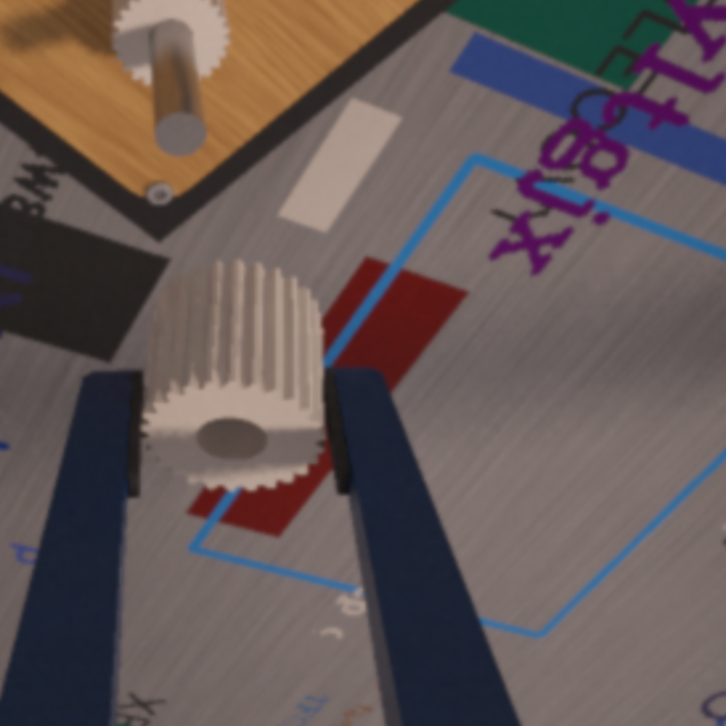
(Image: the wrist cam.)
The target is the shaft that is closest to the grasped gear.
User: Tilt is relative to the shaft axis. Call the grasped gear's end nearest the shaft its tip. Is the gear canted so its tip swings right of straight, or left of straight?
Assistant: Right
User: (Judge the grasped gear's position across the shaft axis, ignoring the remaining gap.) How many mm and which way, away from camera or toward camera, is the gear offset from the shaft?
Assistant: 6 mm away from the camera.
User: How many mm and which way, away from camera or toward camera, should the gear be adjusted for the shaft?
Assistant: 6 mm toward the camera.
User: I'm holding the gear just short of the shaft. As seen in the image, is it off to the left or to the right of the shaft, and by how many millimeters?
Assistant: To the right, 6 mm
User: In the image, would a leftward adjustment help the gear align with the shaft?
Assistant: Yes
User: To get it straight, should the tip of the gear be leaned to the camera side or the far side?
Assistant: Lean it 6.4° to the far side.
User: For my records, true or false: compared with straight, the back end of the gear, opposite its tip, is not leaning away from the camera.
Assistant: False
